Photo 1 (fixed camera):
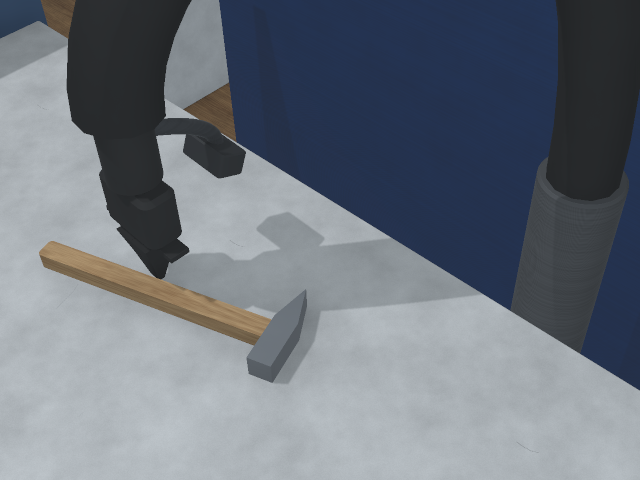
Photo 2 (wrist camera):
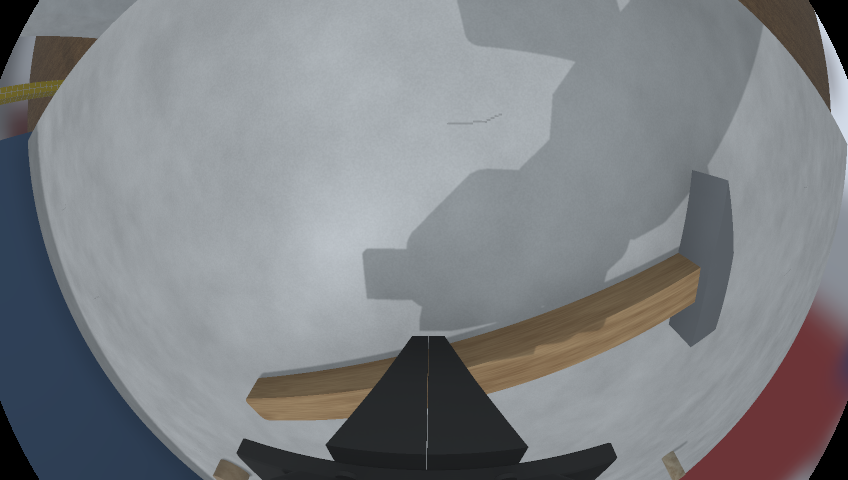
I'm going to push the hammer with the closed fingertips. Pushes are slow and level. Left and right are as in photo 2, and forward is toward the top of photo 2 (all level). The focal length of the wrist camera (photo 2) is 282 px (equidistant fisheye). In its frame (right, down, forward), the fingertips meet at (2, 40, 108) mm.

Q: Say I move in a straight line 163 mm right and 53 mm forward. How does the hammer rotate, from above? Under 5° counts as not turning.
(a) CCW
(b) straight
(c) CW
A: c

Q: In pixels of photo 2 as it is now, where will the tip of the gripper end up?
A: (731, 225)

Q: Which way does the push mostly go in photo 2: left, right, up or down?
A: right

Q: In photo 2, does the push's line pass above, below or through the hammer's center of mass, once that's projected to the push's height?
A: Above it
